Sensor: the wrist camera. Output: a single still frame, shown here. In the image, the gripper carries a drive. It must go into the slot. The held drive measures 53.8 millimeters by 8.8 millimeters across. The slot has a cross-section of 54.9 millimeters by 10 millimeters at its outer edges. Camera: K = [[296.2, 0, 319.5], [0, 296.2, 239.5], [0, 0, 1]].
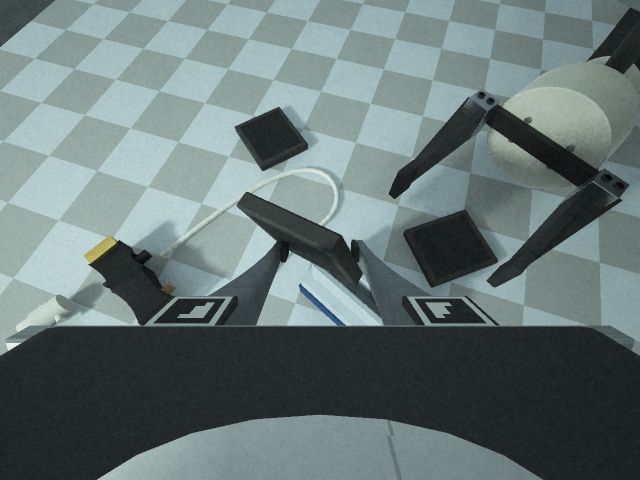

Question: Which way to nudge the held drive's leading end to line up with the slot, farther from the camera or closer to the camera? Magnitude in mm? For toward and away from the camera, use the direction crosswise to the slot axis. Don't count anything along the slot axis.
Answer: Closer, 10 mm
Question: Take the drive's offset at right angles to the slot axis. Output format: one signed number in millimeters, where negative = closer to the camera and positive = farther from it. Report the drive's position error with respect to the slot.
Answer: 10
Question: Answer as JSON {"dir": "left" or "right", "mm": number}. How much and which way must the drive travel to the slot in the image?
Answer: {"dir": "right", "mm": 26}
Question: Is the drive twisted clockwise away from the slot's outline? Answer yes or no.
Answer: No
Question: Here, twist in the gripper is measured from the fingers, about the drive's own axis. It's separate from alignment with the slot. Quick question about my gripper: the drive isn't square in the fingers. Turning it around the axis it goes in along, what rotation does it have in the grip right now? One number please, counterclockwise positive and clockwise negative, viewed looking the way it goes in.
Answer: -31°
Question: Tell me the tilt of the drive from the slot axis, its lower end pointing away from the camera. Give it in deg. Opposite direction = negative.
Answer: 5
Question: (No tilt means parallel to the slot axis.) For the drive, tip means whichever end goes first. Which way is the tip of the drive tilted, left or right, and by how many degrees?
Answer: Right, 14 degrees
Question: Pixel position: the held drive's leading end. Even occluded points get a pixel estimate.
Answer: (321, 260)
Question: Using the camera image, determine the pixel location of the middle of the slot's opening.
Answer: (358, 287)
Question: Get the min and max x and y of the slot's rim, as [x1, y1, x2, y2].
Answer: [320, 254, 398, 323]
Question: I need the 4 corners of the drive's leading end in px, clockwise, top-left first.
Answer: (291, 239), (361, 274), (355, 284), (286, 247)
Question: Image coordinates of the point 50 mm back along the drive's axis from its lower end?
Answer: (294, 229)
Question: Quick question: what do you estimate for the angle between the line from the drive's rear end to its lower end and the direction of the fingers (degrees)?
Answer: 38°
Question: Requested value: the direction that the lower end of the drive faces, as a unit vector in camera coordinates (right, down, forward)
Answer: [0.26, 0.35, 0.90]
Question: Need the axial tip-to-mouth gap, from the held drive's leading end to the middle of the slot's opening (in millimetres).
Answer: 10 mm
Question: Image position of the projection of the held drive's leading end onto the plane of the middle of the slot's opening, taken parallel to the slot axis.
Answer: (321, 265)
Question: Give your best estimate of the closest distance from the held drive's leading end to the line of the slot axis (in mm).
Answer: 27 mm
